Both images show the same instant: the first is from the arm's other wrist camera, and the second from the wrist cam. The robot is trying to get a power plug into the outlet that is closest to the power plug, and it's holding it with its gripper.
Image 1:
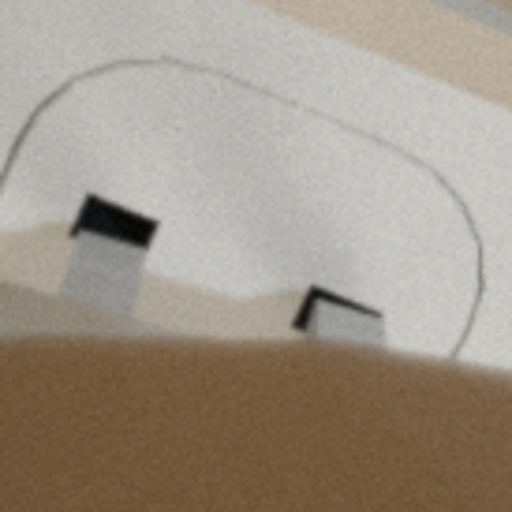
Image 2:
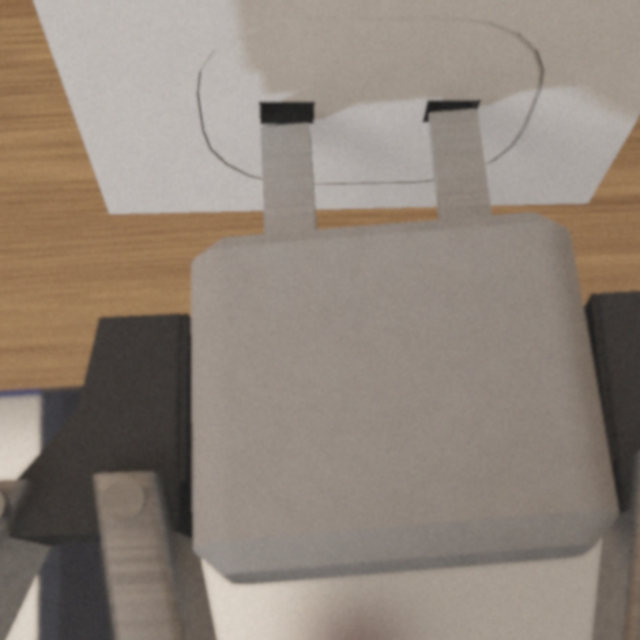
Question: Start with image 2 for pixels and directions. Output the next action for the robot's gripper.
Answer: Turn the power plug 7° clockwise, as seen from its back end. Then guide it straight in.
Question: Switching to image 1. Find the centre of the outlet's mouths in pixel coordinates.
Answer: (225, 275)
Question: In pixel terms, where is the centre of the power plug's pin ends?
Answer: (226, 290)
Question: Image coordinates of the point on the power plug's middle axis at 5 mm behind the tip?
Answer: (223, 321)
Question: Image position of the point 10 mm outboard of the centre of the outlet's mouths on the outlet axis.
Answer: (219, 337)
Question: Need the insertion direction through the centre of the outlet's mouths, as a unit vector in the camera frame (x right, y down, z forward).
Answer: [0.07, -0.25, 0.97]
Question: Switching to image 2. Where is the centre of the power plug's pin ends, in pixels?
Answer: (369, 124)
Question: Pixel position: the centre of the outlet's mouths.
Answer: (369, 112)
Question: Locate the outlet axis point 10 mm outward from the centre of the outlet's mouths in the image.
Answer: (375, 177)
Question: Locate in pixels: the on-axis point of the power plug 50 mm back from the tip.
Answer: (402, 497)
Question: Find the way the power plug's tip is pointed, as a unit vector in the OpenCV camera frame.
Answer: [-0.08, -0.93, 0.35]
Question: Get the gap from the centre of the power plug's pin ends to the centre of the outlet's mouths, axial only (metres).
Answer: 0.0021 m
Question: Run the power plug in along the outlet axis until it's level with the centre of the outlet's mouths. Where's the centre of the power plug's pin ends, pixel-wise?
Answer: (368, 110)
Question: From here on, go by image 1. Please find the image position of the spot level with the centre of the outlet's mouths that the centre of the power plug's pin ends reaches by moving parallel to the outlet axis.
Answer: (227, 278)
